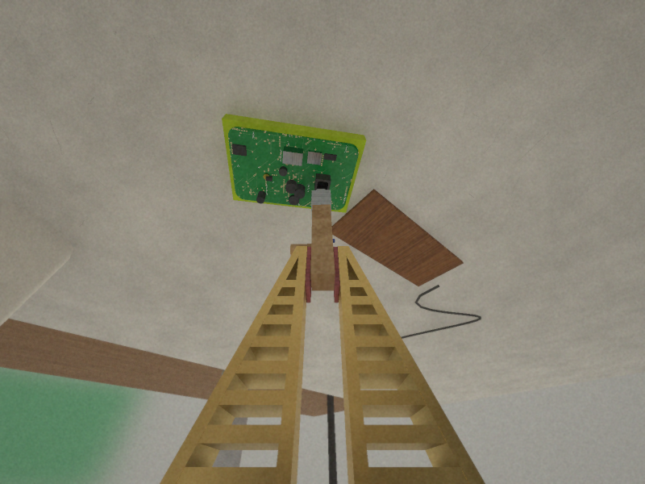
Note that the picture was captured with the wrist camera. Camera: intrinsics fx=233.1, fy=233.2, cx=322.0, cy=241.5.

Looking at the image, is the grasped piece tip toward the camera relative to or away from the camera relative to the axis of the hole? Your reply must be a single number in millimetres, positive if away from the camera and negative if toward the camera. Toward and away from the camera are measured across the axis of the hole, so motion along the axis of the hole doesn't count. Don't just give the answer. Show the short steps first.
Tip at (320, 192), hole at (322, 186)
Gap along the axis ≈ 4.1 mm
Pushed straight in, it lands at (320, 188)
Its miss has a component of 2.5 px away from the camera
Scale that way ≈ 1.41 px/mm
Offset = 2.5 / 1.41 = 1.8 mm
So: 1.8
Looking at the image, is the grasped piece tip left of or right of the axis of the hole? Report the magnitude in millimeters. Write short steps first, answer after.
Tip at (320, 192), hole at (322, 186)
Gap along the axis ≈ 4.1 mm
Pushed straight in, it lands at (320, 188)
Its miss has a component of 1.6 px left
Scale that way ≈ 1.62 px/mm
Offset = 1.6 / 1.62 = 1.0 mm
So: 1.0 mm left
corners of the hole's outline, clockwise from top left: (317, 181), (328, 182), (326, 191), (316, 190)
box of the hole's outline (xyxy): [316, 181, 328, 191]
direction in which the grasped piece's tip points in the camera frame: [-0.02, -0.71, 0.70]
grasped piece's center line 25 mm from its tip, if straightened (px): (321, 219)
